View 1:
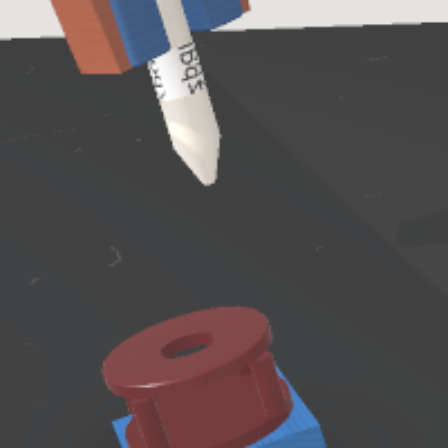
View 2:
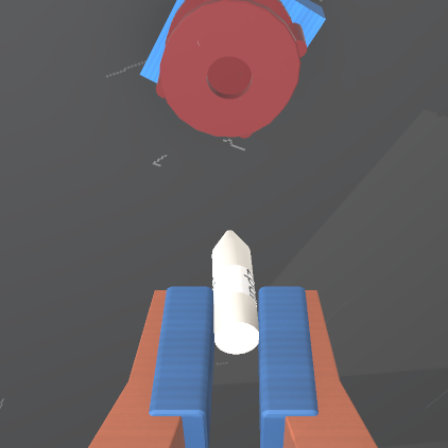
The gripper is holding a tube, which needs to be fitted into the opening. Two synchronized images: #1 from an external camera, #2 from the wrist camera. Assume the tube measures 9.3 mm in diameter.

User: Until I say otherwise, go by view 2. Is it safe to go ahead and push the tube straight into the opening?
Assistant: No. Tilt the tube's rear end 3° left and 2° farther from the camera, pivoting on its tip. Shift the tube 24.9 mm closer to the camera. Then slide it straight in.
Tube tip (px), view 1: (209, 183)
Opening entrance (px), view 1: (187, 345)
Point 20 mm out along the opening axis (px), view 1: (158, 259)
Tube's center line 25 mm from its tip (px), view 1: (171, 57)
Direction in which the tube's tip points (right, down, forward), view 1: [0.26, 0.90, 0.35]
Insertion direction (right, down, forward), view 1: [0.26, 0.87, 0.41]
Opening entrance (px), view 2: (229, 78)
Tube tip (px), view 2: (229, 233)
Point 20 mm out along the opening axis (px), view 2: (229, 112)
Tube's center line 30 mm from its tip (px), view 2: (235, 317)
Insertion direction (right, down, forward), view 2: [-0.02, -0.63, 0.78]
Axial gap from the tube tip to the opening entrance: 37.4 mm
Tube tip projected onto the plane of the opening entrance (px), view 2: (230, 156)
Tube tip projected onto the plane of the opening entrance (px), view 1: (263, 355)
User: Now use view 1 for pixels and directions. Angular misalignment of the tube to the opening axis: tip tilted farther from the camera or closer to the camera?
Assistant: Closer
